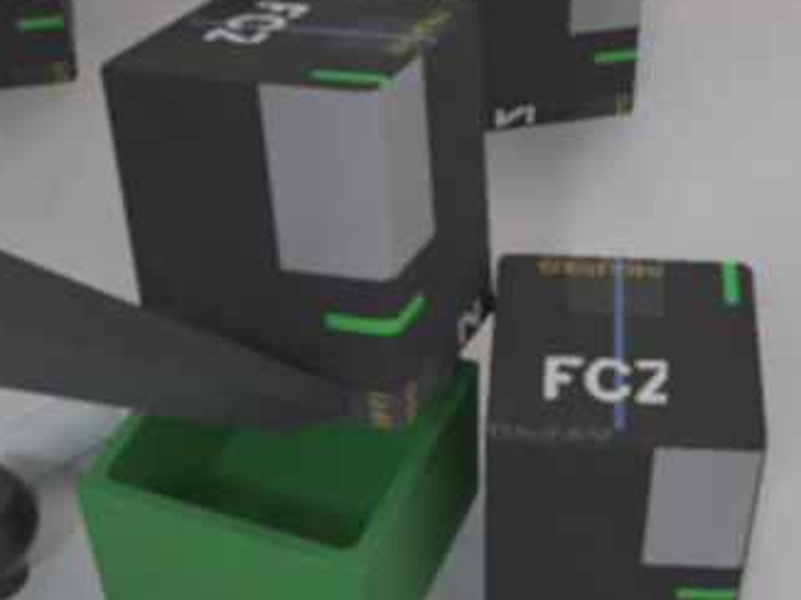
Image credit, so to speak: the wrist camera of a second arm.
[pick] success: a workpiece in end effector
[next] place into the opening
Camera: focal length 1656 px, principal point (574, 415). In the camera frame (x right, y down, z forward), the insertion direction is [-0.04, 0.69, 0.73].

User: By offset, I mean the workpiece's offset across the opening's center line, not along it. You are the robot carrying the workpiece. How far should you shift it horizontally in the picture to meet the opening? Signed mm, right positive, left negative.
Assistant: -8.1 mm

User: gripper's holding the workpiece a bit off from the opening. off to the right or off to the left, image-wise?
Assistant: to the right

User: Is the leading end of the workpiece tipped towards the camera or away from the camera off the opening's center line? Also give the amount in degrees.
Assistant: 16.9° towards

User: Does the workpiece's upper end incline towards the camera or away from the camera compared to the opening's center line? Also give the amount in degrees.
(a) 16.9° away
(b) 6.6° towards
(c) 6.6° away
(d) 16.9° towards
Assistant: a
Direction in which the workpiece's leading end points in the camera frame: [0.02, 0.86, 0.50]

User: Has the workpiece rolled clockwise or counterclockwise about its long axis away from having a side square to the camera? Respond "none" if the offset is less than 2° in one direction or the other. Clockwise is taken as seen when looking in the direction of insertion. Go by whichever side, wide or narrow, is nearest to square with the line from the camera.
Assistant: Clockwise

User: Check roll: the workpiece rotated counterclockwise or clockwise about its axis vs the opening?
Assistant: Counterclockwise

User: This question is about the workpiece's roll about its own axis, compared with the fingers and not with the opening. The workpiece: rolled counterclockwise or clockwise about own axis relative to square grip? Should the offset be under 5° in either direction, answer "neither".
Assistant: Clockwise

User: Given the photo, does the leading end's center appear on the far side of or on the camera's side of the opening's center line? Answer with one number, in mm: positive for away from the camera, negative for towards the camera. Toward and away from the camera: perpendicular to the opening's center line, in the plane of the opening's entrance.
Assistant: +5.0

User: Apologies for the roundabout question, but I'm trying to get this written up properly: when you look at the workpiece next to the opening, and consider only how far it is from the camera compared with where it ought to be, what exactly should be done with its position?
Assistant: Move it closer to the camera
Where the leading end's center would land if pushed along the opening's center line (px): (335, 391)
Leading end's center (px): (331, 350)
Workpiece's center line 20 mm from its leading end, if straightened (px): (322, 250)
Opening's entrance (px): (285, 420)
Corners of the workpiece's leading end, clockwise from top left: (154, 395), (272, 283), (494, 309), (402, 429)
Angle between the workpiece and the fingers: 53.5°
